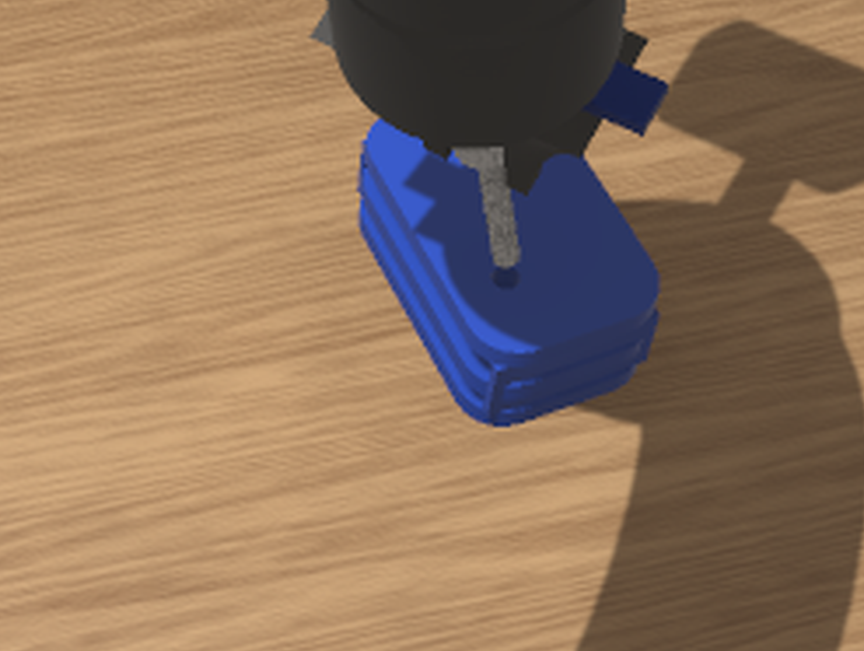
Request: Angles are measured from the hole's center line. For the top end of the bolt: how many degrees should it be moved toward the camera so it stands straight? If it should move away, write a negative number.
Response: +5°
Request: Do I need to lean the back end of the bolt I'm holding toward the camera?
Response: Yes.
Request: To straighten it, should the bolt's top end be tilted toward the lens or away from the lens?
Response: Toward the lens, 5 degrees.
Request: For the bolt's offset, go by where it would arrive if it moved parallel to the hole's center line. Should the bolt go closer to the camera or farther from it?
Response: Closer
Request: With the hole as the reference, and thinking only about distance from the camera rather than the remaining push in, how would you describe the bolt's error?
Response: Further from the camera than the target
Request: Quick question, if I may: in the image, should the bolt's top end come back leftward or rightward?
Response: It should come back 14° rightward.
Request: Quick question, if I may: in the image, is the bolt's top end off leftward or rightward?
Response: It is off 14° leftward.
